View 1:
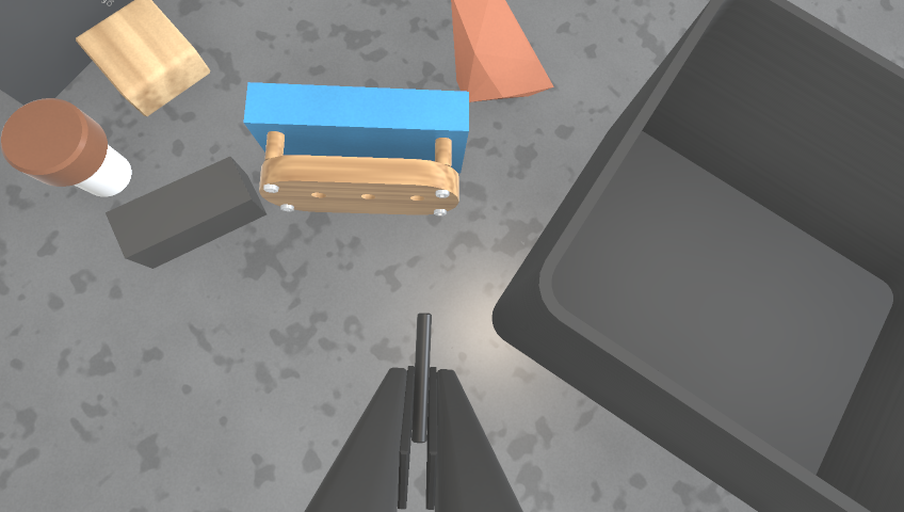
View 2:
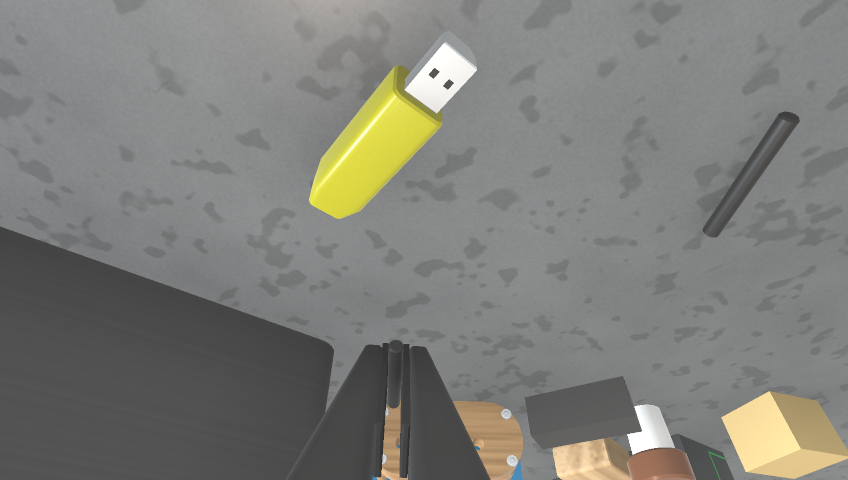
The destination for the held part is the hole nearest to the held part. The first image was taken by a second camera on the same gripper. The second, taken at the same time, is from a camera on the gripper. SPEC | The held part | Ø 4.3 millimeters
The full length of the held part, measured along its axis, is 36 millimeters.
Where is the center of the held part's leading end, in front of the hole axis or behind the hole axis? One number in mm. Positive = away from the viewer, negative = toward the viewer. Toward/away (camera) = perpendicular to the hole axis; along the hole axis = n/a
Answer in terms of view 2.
-1
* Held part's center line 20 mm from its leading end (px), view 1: (421, 383)
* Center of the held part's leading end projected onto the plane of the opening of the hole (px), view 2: (393, 444)
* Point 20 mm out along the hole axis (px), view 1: (415, 261)
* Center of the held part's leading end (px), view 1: (424, 313)
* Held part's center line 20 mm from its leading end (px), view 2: (394, 373)
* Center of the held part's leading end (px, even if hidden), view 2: (393, 402)
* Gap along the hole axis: 36 mm
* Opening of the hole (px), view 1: (417, 198)
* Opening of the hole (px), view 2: (401, 442)
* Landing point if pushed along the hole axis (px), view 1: (427, 197)
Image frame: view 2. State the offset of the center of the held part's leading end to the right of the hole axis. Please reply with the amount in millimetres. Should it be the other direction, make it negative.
-3
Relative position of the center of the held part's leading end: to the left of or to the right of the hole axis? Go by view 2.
Left
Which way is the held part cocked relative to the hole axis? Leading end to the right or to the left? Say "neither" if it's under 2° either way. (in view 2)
neither
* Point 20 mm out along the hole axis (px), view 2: (401, 421)
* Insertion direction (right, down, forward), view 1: [0.01, -0.98, 0.22]
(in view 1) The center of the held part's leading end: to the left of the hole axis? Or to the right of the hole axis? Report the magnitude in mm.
3 mm right
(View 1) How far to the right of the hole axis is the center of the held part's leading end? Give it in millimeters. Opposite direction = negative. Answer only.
3
